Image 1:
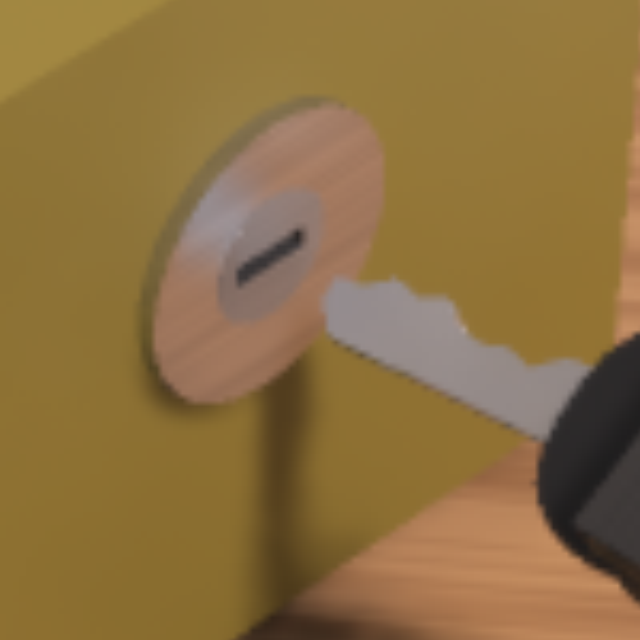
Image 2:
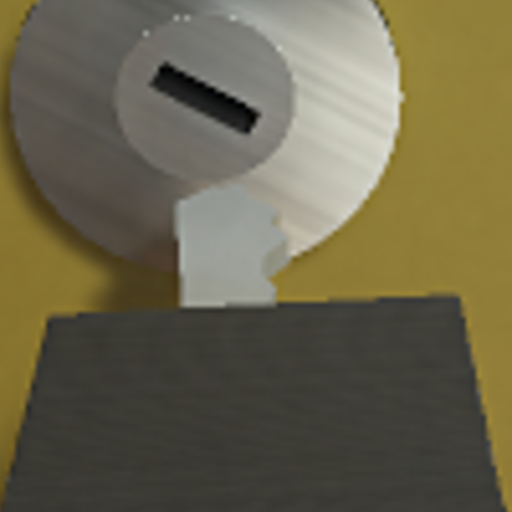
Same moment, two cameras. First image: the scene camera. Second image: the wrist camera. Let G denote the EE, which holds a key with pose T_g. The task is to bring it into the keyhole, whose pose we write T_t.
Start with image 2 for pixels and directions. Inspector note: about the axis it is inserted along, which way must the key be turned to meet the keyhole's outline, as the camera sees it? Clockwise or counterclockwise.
clockwise
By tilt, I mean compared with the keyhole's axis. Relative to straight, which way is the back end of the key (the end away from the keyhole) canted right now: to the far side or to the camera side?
Camera side
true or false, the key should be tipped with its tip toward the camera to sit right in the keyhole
true
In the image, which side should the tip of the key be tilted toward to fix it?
Right
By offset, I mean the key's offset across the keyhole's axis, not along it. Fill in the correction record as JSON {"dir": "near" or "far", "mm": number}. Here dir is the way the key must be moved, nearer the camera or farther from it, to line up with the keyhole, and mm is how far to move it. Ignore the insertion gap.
{"dir": "near", "mm": 6.6}
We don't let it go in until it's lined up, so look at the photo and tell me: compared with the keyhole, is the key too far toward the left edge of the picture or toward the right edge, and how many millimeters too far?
Toward the right edge, 2.2 mm
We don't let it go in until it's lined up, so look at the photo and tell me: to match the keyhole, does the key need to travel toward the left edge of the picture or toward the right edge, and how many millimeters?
Toward the left edge, 2.2 mm
